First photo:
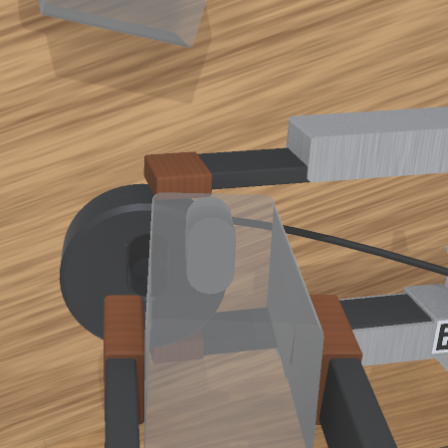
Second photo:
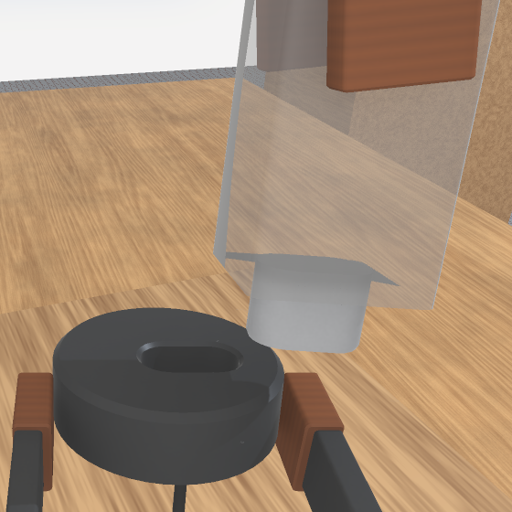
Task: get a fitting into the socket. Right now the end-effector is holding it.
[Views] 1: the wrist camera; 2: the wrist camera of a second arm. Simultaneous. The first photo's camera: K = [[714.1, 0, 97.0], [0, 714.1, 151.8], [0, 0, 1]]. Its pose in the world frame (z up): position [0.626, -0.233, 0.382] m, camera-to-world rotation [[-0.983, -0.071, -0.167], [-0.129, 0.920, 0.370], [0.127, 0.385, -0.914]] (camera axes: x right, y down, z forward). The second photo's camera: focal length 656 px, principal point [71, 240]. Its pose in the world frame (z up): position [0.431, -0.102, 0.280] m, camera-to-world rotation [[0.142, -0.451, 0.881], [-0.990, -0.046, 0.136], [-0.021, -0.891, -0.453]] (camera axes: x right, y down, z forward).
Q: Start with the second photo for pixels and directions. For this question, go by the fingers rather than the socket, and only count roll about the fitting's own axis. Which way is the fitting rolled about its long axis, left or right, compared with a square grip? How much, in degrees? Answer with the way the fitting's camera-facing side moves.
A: 0°
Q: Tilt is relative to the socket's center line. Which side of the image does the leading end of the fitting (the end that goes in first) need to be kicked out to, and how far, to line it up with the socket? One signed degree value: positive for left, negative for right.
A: -3°
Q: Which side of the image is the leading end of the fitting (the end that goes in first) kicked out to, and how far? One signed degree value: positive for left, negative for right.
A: 3°
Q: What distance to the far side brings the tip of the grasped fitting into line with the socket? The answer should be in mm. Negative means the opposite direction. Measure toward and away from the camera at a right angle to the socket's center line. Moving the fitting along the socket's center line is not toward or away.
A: 10.6
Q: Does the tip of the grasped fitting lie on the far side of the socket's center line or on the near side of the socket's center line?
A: near side
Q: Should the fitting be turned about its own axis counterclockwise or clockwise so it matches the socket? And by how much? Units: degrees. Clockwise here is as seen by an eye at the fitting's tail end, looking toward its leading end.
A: 0°
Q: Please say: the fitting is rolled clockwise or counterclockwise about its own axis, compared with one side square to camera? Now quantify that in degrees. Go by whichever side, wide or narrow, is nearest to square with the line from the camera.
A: 22° counterclockwise
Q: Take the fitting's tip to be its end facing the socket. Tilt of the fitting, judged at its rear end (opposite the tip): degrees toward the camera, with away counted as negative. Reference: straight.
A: -5°
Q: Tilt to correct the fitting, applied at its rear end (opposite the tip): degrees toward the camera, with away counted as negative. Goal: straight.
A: 5°
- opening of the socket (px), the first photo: [149, 267]
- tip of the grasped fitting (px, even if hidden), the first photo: [207, 231]
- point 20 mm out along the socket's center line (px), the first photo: [152, 301]
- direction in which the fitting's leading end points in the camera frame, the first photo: [0.09, -0.31, 0.95]
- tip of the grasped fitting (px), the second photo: [301, 339]
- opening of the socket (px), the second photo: [189, 355]
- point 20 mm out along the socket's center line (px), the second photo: [194, 281]
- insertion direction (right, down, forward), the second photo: [0.00, 0.95, 0.32]
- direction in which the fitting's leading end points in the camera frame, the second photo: [-0.07, 0.97, 0.25]
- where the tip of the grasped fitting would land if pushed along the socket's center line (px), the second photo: [294, 392]
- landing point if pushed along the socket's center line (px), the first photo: [202, 212]
